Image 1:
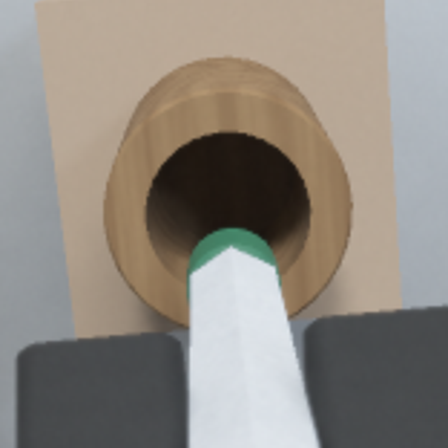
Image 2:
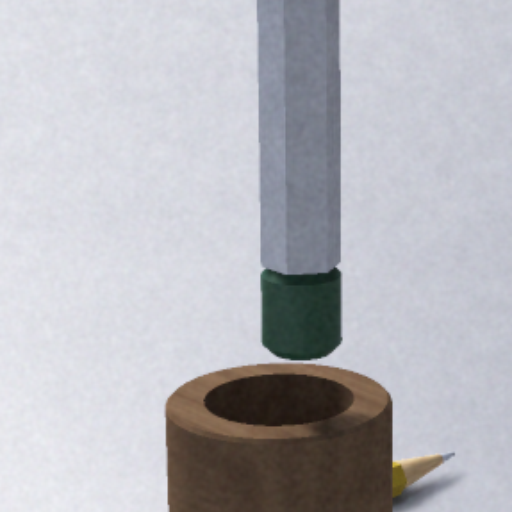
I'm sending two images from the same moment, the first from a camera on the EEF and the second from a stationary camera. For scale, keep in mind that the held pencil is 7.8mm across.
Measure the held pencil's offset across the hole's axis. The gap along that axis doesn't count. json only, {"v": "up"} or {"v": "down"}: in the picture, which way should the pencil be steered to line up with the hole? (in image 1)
{"v": "up"}
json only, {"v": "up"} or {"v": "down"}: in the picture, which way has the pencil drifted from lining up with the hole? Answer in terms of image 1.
{"v": "down"}
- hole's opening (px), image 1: (228, 215)
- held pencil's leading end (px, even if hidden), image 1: (232, 271)
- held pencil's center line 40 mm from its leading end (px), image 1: (248, 411)
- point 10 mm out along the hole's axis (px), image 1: (229, 237)
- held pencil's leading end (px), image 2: (302, 351)
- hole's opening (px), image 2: (279, 399)
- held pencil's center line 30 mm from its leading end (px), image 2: (299, 49)
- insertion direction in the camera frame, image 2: [-0.03, 0.96, 0.28]
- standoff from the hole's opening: 6.1 mm
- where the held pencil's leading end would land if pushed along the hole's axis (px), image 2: (302, 408)
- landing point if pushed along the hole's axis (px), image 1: (231, 256)
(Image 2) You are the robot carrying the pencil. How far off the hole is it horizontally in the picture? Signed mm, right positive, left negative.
+2.3 mm
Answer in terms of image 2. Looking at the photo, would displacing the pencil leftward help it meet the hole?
Yes
